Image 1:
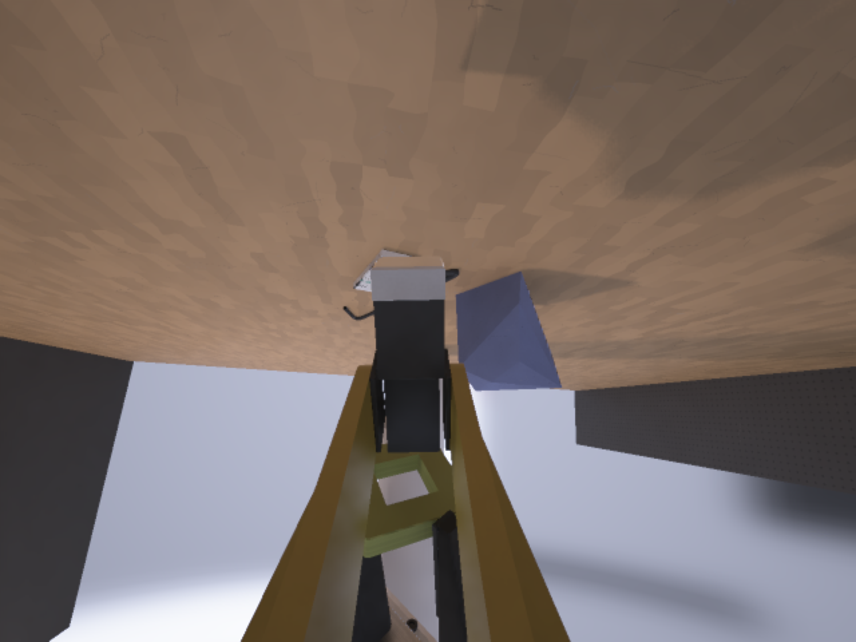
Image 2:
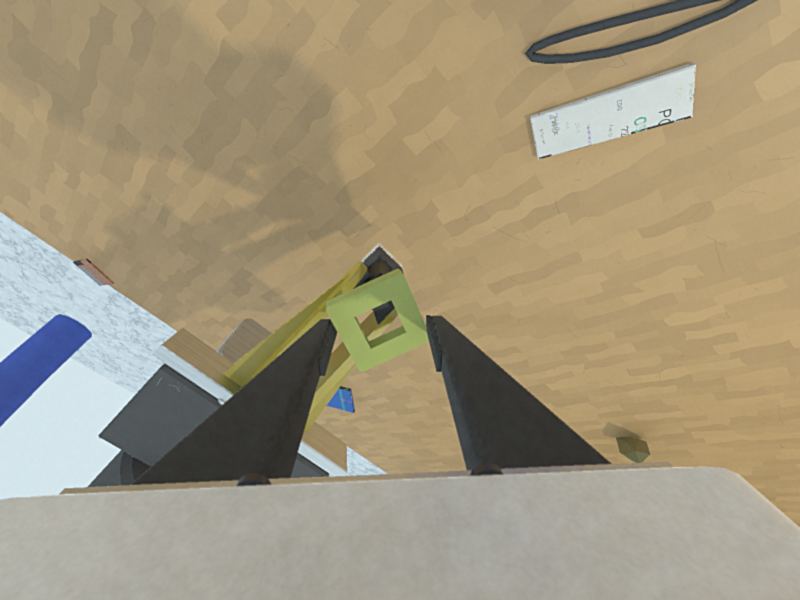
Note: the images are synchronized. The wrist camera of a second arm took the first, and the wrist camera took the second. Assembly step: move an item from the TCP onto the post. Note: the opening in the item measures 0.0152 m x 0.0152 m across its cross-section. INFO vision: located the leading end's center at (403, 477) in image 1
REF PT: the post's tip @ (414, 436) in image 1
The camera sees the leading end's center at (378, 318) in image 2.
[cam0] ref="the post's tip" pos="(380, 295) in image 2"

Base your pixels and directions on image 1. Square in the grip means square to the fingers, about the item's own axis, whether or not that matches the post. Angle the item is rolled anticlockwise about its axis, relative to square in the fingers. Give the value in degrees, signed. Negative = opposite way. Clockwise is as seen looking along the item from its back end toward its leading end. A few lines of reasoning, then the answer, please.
Across its leading end, its midline runs from (349, 491) to (452, 465)
Square in the fingers, that would run from (358, 506) to (441, 453)
So it's rolled about 21° anticlockwise
Answer: 21
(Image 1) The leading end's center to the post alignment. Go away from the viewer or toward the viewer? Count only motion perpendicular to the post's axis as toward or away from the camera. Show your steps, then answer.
Image 1: leading end at (403, 477), post at (414, 436)
Image 2: leading end at (378, 318), post at (380, 295)
Let g be the gap along the axis, d the offset away from image 1's camera, and s the offset to the right in image 1
s ≈ -3.4 mm
In image 1 it looks 11.2 mm out along the axis: 0.82 g - 0.58 d - 0.01 s = 11.2
In image 2 it looks -1.3 mm across the axis (right is positive): 0.76 d - 0.64 s = -1.3
Solving: g = 10.4 mm, d = -4.6 mm
Answer: Away
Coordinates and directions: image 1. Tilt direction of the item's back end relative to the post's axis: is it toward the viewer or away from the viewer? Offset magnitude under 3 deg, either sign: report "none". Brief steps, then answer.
Leading end at (403, 477)
10 mm back along its center line: (401, 503)
If it were straight, that would be at (405, 505)
The difference has a component of 1.9 px away from the viewer
At about 2.61 px/mm, that's 1.9 / 2.61 = 0.7 mm
Its back end leans asin(0.7 / 10) = 4° that way, so its leading end points toward the viewer
Answer: Away
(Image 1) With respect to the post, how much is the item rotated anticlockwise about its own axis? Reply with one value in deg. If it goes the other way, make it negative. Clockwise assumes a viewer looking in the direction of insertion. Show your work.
Across its leading end, its midline runs from (349, 491) to (452, 465)
Matched to the post, that would run from (349, 474) to (457, 480)
So it's rolled about 22° clockwise
Answer: -22
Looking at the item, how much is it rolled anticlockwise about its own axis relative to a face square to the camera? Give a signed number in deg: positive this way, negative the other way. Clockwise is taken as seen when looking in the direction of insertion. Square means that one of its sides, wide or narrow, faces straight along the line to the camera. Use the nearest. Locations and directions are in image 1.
-23
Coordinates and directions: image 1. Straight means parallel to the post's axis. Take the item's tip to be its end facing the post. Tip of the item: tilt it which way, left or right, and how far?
6° to the left
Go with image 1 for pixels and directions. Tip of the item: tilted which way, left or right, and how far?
6° to the right
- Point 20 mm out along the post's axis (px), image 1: (416, 491)
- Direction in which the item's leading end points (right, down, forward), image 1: [0.09, -0.93, -0.37]
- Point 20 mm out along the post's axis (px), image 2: (381, 314)
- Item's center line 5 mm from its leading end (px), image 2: (380, 323)
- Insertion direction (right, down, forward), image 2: [-0.07, -0.35, 0.93]
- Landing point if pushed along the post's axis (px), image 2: (378, 308)
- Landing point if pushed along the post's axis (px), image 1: (402, 447)
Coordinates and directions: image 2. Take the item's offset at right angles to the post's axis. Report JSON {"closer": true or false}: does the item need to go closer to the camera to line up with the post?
{"closer": true}
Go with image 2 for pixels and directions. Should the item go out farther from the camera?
No
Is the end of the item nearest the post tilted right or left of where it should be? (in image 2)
left
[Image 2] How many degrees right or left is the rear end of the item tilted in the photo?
7° right.
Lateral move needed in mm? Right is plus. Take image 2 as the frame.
1.3 mm
